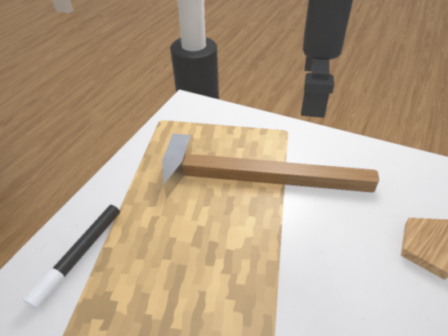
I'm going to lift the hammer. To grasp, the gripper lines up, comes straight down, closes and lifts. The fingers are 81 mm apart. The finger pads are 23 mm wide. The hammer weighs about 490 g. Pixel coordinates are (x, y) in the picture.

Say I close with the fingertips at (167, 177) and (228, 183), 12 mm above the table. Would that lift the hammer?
No.
